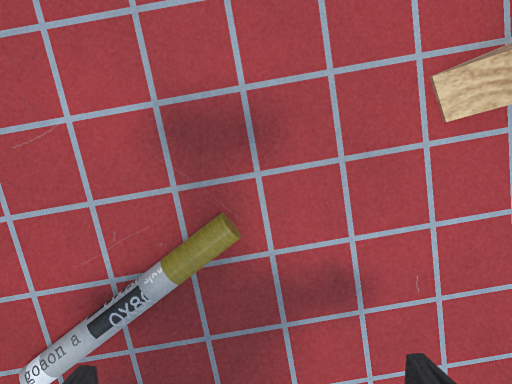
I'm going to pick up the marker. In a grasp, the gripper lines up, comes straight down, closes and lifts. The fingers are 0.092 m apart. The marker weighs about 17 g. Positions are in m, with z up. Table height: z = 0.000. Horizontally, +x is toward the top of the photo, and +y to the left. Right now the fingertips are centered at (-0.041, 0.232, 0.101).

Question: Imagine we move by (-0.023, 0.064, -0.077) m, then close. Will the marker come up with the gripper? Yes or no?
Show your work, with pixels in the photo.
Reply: Open fingertips: (24, 320) and (213, 314)
Their height above the table: 0.024 m
Way in: clear.
Between the pads: nothing. They close 0.008 m short of it.
Answer: No

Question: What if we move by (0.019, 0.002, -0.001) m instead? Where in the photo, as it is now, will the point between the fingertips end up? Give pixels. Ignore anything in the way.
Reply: (246, 318)

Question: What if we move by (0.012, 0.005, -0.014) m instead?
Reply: (235, 317)

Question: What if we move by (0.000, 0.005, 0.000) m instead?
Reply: (237, 377)
